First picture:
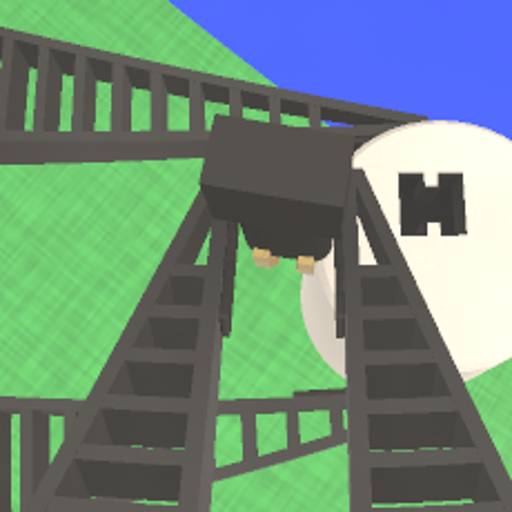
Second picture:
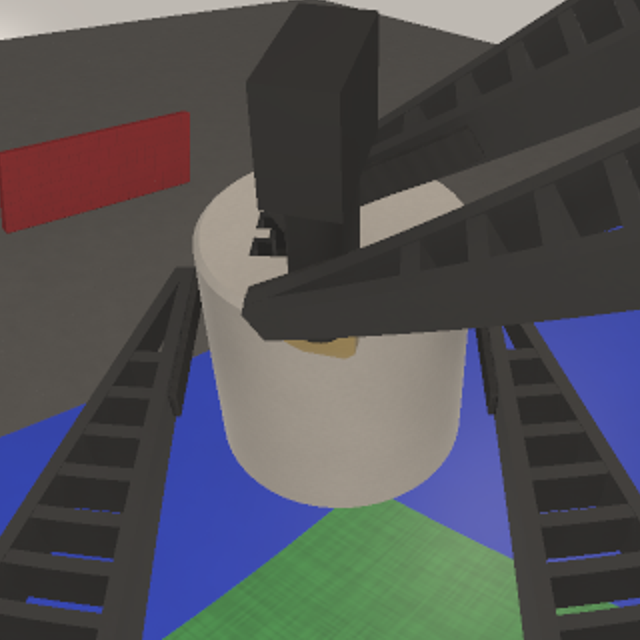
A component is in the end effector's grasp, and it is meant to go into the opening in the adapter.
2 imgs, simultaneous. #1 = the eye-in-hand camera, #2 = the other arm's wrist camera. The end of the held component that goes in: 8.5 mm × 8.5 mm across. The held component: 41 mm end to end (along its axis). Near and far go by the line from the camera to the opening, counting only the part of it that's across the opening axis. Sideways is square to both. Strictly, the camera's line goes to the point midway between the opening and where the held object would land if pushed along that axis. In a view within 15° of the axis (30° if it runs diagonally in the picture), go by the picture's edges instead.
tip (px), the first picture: (290, 248)
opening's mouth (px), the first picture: (432, 203)
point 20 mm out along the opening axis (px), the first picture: (457, 161)
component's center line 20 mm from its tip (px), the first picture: (285, 212)
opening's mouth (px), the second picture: (290, 234)
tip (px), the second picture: (329, 339)
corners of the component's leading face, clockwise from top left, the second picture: (313, 320), (355, 327), (345, 359), (302, 351)
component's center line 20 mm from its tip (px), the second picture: (323, 218)
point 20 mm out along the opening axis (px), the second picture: (281, 115)
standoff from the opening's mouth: 1.0 mm
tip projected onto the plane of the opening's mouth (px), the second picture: (329, 344)
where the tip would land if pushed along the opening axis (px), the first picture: (290, 250)
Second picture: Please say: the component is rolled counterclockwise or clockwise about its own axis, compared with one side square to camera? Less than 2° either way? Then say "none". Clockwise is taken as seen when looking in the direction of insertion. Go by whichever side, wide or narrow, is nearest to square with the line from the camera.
clockwise
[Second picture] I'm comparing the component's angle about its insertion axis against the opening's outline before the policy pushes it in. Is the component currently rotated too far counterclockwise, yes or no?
No.
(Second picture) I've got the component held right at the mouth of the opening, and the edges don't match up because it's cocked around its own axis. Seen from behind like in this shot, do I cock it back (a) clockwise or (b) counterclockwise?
b
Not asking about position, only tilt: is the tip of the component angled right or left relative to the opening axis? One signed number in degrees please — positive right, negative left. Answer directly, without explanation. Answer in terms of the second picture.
0
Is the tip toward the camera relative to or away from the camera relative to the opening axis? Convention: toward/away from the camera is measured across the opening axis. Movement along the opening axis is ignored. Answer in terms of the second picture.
toward
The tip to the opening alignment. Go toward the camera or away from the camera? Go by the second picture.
away
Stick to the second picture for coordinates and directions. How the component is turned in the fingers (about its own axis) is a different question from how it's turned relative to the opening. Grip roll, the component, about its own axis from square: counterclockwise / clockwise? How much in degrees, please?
10° clockwise
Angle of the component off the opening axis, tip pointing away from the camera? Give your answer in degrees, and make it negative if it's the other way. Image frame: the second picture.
4
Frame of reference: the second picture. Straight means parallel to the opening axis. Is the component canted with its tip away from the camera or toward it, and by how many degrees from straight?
Tip away from the camera, 4°
